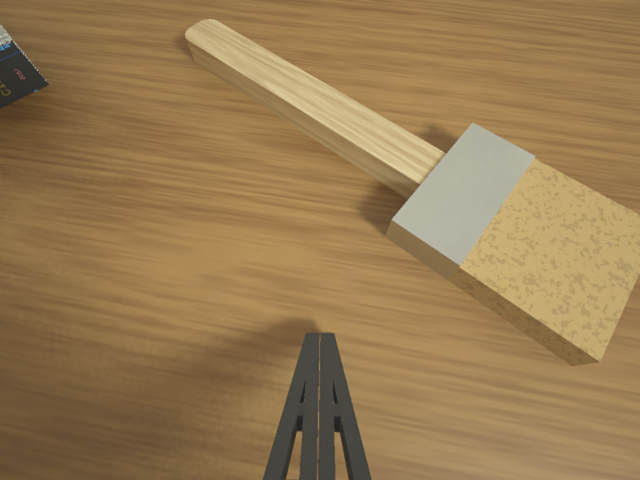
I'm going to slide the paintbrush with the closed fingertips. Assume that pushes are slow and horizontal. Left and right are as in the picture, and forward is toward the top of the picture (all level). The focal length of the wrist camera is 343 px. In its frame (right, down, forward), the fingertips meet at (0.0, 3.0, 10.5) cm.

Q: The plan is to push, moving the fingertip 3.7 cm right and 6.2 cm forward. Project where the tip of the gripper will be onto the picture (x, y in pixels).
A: (417, 174)

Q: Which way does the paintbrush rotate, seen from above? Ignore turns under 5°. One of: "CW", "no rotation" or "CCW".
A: no rotation
